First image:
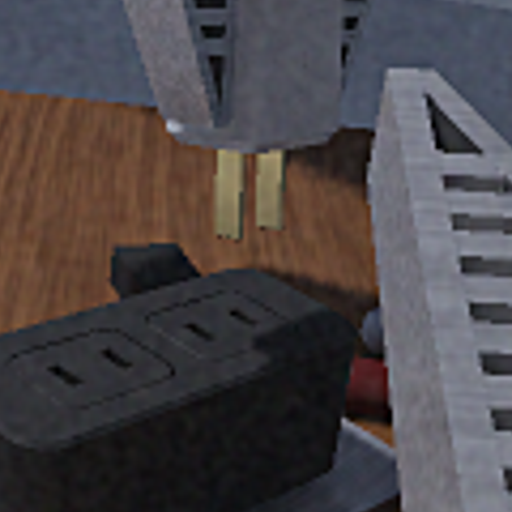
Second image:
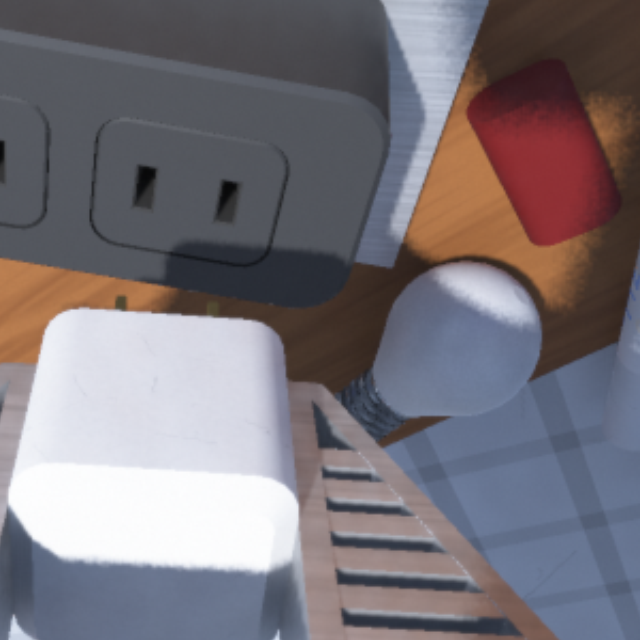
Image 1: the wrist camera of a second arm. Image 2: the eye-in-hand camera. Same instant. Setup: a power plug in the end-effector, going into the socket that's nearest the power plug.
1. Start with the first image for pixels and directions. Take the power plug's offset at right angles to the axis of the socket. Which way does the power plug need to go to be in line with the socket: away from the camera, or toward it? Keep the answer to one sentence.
It needs to go away from the camera.
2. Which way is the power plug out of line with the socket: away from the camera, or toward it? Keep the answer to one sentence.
It is out of line toward the camera.
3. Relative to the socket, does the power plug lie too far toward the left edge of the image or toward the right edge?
It lies too far toward the right edge.
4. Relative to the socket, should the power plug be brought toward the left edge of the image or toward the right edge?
It should be brought toward the left edge.
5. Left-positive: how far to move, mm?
2.9 mm
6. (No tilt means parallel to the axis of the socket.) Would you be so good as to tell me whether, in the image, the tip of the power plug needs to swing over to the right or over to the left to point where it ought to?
It needs to swing 7° over to the left.
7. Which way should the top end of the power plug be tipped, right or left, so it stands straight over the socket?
It should be tipped right.
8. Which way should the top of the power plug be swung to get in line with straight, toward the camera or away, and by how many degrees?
Toward the camera, 10°
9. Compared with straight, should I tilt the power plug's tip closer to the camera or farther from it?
Farther from the camera.
